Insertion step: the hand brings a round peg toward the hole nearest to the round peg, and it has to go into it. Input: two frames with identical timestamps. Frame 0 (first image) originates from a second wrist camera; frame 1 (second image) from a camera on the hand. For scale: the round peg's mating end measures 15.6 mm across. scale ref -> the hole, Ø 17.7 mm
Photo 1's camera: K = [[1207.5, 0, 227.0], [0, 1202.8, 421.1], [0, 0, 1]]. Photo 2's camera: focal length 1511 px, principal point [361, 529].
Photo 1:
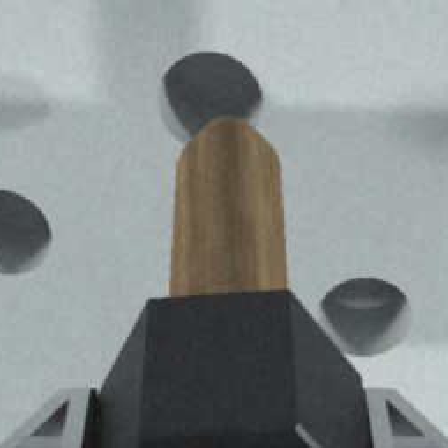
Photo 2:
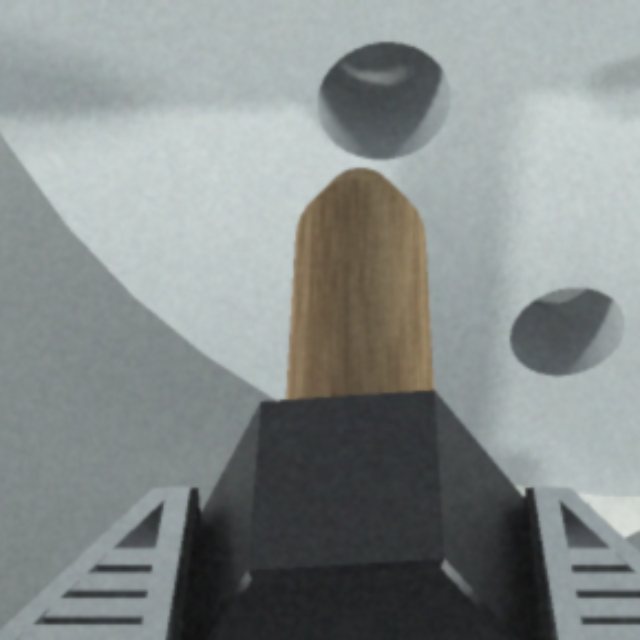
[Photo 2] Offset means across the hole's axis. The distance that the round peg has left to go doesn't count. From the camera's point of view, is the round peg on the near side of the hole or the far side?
The far side.

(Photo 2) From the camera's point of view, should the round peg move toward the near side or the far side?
Toward the near side.

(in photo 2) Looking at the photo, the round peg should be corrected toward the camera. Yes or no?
Yes

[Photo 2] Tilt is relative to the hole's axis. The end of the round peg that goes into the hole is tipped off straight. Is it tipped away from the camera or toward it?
away

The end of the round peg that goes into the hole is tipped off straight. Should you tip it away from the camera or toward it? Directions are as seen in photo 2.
toward

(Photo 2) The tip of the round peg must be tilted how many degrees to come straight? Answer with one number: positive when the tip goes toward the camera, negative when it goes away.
+6°

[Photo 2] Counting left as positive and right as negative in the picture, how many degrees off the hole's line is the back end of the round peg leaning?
4°

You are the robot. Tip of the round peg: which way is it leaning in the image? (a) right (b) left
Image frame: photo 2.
a

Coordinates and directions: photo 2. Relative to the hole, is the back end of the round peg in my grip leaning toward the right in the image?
No

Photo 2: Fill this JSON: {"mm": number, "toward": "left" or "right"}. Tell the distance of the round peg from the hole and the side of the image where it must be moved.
{"mm": 4.6, "toward": "right"}
